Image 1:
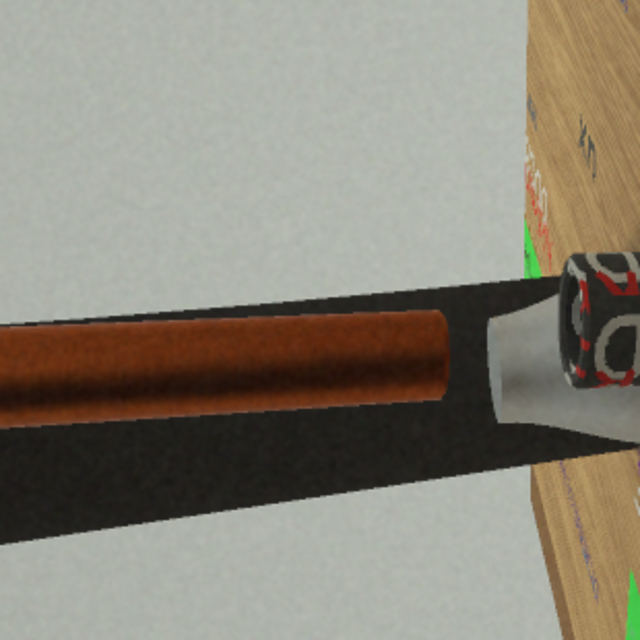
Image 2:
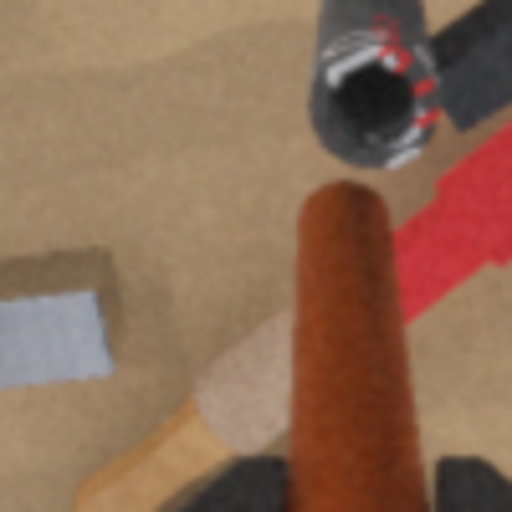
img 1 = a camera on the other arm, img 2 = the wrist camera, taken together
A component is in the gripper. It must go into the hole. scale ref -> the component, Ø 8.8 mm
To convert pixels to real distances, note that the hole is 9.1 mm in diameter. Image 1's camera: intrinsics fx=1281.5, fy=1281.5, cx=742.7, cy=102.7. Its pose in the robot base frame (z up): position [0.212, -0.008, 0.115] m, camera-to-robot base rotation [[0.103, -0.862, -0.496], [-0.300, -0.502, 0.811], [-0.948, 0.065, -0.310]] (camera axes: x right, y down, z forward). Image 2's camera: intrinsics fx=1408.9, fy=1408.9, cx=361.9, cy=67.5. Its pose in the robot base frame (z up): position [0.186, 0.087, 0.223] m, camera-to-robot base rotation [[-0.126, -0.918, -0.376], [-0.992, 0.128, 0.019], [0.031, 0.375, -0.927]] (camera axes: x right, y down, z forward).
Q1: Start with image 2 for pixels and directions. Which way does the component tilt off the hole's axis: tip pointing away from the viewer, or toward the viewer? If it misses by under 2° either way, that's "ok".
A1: ok
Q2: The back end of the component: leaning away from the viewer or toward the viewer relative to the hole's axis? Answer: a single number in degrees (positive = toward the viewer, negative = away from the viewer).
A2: 1.3
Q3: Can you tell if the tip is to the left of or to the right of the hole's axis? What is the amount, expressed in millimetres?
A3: left, 2.9 mm
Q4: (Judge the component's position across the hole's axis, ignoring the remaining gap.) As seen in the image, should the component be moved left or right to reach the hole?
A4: Right
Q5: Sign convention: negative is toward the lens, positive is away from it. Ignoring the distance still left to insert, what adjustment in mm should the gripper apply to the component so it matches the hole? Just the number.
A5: -7.3
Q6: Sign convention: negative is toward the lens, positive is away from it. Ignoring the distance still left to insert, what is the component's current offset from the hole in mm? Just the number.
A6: 7.3
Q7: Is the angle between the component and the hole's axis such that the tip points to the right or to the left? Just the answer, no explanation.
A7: left
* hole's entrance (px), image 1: [570, 320]
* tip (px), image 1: [443, 354]
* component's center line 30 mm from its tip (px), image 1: [110, 371]
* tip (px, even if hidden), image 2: [344, 222]
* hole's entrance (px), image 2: [374, 109]
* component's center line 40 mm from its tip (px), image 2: [354, 450]
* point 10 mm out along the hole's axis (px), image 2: [375, 144]
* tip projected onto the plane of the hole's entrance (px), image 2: [345, 177]
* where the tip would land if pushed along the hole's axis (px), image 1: [556, 349]
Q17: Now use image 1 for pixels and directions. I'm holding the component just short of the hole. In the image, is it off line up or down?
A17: down
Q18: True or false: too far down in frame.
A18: True
